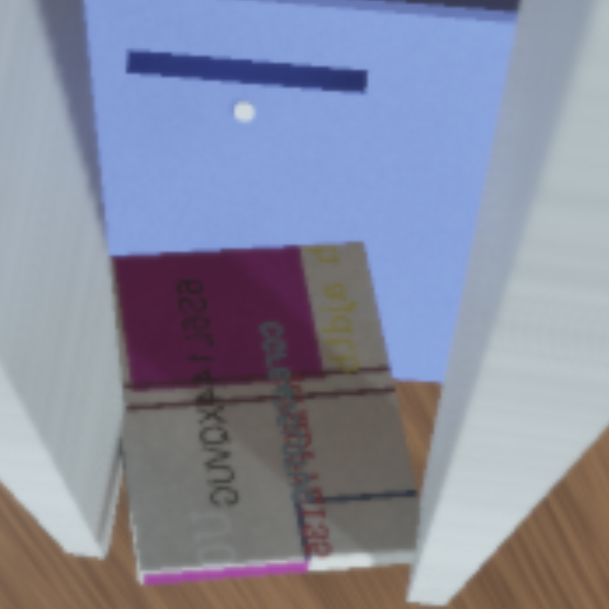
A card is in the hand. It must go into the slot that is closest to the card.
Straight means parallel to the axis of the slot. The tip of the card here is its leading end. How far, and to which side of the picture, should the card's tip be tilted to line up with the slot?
13° to the right
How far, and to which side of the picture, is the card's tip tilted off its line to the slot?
13° to the left
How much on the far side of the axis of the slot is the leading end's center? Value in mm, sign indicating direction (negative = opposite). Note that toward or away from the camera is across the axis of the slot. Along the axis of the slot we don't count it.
1.3
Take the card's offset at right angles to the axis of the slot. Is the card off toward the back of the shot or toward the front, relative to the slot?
Toward the back
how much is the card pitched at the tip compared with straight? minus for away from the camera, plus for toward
+20°
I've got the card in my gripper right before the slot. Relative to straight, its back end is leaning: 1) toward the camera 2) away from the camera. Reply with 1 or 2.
2
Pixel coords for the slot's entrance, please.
[246, 71]
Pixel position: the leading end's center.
[230, 255]
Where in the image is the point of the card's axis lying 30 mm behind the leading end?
[281, 546]
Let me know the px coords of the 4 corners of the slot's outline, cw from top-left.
[126, 49], [368, 70], [365, 94], [125, 73]
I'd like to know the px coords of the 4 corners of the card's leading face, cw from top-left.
[95, 254], [363, 239], [360, 255], [95, 270]
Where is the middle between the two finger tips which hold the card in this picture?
[265, 522]
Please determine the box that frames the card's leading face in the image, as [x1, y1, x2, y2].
[95, 239, 363, 270]
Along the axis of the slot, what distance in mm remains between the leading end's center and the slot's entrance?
32.8 mm
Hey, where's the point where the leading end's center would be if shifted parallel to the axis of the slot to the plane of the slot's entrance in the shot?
[247, 84]
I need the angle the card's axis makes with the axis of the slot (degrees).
23°
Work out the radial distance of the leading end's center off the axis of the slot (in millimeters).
1.3 mm
